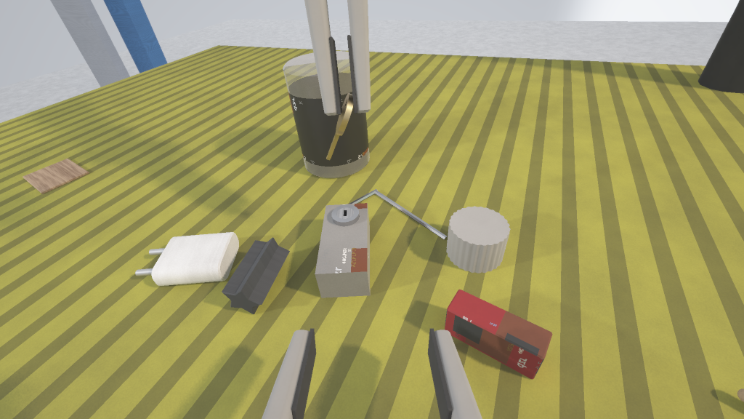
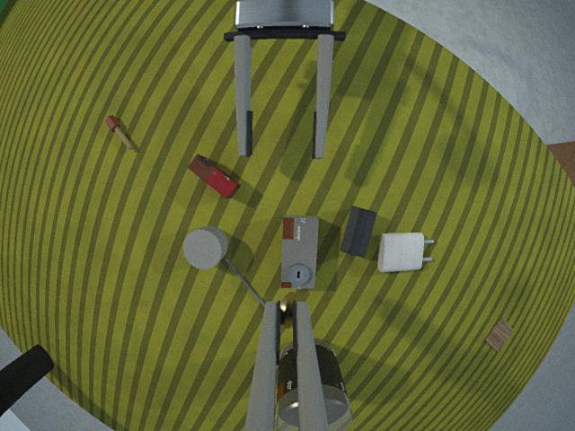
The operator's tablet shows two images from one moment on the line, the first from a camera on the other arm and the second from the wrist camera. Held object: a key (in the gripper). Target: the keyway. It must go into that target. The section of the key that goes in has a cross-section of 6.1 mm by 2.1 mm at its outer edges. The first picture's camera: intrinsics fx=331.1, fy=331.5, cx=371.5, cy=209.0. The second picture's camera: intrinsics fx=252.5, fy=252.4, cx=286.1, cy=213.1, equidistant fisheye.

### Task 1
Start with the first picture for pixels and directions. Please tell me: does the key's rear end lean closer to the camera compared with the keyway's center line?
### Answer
yes
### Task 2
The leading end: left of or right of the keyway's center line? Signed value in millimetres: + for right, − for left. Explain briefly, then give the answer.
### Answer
Leading end at (328, 158), keyway at (345, 213)
Gap along the axis ≈ 43.4 mm
Pushed straight in, it lands at (337, 213)
Its miss has a component of 7.6 px left
Scale that way ≈ 1.46 px/mm
Offset = 7.6 / 1.46 = 5.2 mm
Final answer: -5.2
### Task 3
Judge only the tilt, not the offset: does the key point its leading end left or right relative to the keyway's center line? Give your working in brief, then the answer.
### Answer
Leading end at (328, 158)
30 mm back along its center line: (344, 115)
If it were straight, that would be at (319, 111)
The difference has a component of 23.7 px right
At about 1.82 px/mm, that's 23.7 / 1.82 = 13.0 mm
Its rear end leans asin(13.0 / 30) = 26° that way, so its leading end points left
Final answer: left
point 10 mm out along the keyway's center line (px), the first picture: (343, 201)
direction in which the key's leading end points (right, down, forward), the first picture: [-0.38, 0.71, 0.60]
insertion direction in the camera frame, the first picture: [0.07, 0.77, 0.63]
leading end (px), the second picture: (308, 294)
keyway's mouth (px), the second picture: (298, 274)
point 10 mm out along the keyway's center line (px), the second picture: (299, 278)
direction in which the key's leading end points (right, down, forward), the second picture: [0.44, -0.04, 0.90]
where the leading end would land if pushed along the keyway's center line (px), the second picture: (304, 274)
